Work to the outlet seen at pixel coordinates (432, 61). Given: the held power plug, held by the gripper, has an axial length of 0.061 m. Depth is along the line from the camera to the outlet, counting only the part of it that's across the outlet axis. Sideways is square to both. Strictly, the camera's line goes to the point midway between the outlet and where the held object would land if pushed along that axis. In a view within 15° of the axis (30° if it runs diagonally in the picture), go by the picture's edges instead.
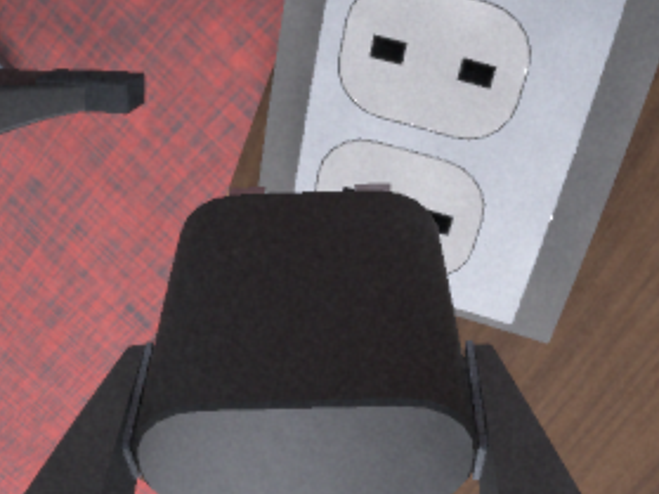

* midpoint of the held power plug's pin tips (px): (310, 193)
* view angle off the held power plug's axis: 31.9°
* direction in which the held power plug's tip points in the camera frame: [-0.03, -0.73, 0.68]
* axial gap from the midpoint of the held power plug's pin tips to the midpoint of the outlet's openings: 63 mm
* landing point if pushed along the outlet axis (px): (381, 90)
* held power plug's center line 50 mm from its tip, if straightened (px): (203, 359)
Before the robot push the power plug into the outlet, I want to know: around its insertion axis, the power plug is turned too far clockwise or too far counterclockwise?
Too far counterclockwise
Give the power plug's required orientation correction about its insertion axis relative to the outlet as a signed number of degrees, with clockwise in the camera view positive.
10.0°
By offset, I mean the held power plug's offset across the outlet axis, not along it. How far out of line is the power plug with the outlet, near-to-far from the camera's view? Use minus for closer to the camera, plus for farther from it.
+14 mm
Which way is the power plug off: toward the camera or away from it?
Away from the camera, 14 mm.
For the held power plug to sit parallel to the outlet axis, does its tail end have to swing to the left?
yes
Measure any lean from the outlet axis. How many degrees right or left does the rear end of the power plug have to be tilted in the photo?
16.4° left.
